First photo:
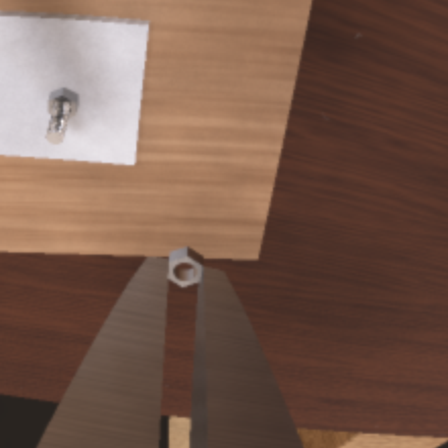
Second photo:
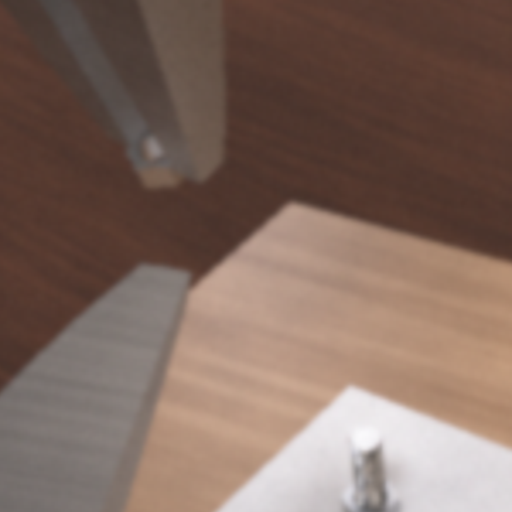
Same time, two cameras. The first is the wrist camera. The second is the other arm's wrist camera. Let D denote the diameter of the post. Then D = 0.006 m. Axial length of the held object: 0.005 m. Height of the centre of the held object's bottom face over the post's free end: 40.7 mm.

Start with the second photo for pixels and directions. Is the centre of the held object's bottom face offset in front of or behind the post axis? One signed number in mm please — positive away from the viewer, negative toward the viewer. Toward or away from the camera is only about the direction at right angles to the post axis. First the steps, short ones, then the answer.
The second photo: leading end at (165, 168), post at (365, 437)
The first photo: leading end at (185, 261), post at (54, 138)
Let g be the gap along the axis, d the offset away from the second photo's camera, and s the offset to the right in the second photo
s ≈ -29.0 mm
In the second photo it looks 51.0 mm out along the axis: 0.75 g + 0.66 d + 0.05 s = 51.0
In the first photo it looks 44.1 mm across the axis (right is positive): 0.81 d - 0.59 s = 44.1
Solving: g = 40.6 mm, d = 33.3 mm
So: 33.3
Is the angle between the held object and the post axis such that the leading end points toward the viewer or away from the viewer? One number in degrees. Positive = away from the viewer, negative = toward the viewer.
14
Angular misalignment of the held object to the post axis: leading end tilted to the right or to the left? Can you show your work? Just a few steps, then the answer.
Leading end at (165, 168)
10 mm back along its center line: (148, 127)
If it were straight, that would be at (156, 117)
The difference has a component of 9.3 px to the left
At about 5.97 px/mm, that's 9.3 / 5.97 = 1.6 mm
Its back end leans asin(1.6 / 10) = 9° that way, so its leading end points to the right
So: right
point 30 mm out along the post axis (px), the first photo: (38, 208)
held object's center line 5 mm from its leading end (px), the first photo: (184, 271)
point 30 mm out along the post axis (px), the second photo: (355, 305)
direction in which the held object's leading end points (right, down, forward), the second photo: [0.07, 0.57, 0.82]
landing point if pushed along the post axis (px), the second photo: (197, 347)
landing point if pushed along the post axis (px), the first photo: (188, 161)
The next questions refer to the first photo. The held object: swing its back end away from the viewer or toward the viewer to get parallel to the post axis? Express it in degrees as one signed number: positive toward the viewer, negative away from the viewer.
-16
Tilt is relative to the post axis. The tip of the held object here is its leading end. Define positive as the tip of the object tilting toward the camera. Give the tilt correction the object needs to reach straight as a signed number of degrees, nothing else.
16
